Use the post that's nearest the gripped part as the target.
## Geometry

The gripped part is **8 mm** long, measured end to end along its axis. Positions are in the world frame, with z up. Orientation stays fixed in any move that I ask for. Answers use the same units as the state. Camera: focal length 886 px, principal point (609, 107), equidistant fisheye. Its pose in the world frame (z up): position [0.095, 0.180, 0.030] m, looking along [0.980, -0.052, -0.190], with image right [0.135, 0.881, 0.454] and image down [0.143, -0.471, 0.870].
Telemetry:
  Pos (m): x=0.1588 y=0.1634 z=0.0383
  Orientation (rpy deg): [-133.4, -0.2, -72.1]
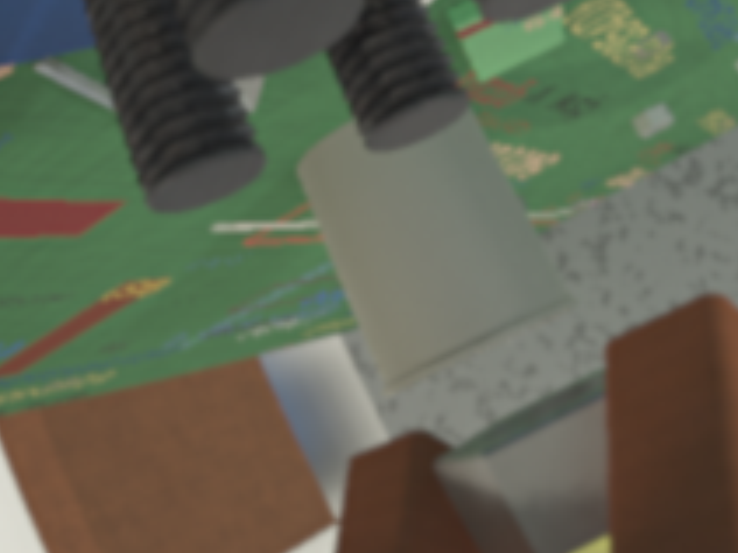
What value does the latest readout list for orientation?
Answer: [-133.4, -0.2, -72.1]
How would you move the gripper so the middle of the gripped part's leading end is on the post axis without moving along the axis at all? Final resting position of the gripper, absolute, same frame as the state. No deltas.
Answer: x=0.1652 y=0.1625 z=0.0383
